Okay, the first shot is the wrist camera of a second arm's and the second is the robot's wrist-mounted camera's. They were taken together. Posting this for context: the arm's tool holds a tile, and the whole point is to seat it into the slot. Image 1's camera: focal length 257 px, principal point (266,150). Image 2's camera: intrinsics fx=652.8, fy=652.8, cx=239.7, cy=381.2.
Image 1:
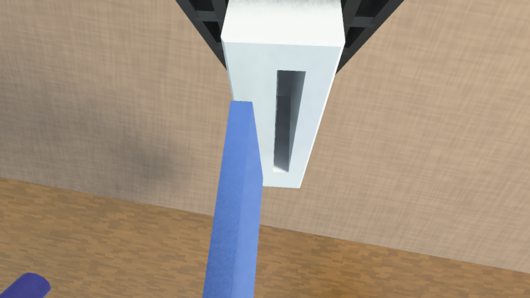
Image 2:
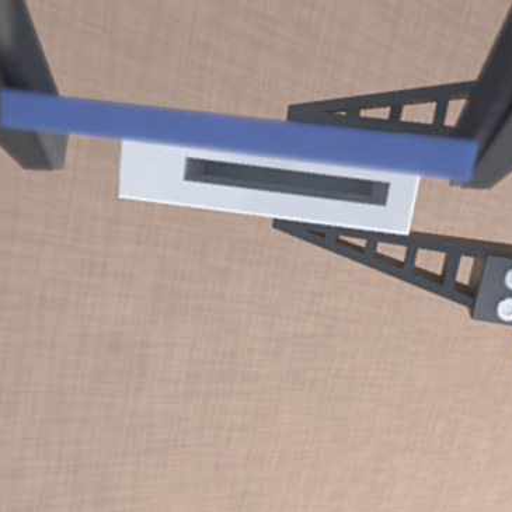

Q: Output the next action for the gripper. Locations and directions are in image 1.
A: Swing the tile's rear end 8° nearer to the camera, pivoting on its leading end. Move the tile 0.8 cm to the right and 0.6 cm further from the camera. Then push it straight in.
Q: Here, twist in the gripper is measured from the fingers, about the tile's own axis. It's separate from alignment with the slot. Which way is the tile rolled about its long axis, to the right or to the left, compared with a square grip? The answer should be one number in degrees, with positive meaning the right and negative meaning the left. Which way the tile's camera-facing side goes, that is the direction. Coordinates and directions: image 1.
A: 4
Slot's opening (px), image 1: (284,136)
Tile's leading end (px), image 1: (252,152)
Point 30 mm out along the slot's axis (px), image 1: (280,248)
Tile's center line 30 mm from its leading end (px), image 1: (239,289)
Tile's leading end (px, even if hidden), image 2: (318,151)
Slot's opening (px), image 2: (285,181)
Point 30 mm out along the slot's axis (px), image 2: (282,189)
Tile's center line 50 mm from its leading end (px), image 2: (284,145)
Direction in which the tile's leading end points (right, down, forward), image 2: [0.22, -0.31, 0.93]
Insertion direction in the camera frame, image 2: [0.09, -0.34, 0.94]
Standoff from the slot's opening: 0.9 cm
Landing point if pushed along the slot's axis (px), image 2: (317,151)
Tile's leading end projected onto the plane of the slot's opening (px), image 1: (256,121)
